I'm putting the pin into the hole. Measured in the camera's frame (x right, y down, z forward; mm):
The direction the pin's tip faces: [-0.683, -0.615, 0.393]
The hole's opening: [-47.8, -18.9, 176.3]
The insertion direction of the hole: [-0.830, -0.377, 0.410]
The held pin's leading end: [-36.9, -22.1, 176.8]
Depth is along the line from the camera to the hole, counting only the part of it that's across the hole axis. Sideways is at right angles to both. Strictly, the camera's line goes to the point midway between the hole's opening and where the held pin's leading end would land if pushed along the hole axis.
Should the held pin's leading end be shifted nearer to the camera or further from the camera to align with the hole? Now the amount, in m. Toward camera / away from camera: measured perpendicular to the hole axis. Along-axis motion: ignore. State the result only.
Nearer, 0.0041 m
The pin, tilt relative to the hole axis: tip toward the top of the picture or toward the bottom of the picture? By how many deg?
Up, 16.1°
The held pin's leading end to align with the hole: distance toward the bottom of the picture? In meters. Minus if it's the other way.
0.0075
